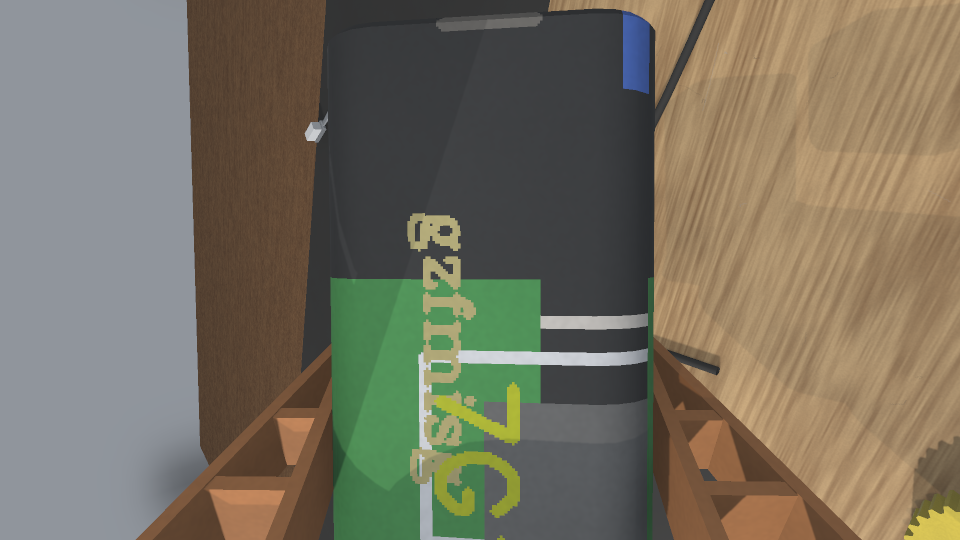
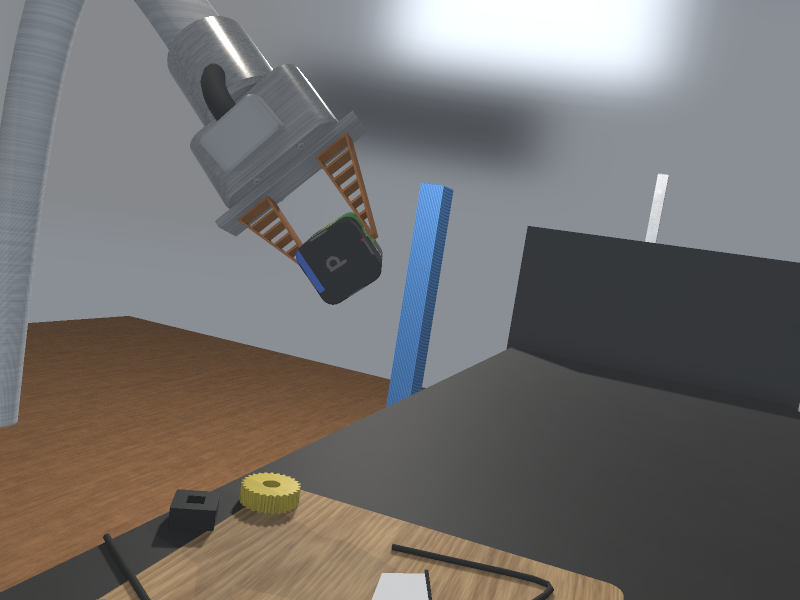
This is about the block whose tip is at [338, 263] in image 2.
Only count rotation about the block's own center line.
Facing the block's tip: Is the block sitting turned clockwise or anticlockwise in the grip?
clockwise

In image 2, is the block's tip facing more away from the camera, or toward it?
toward
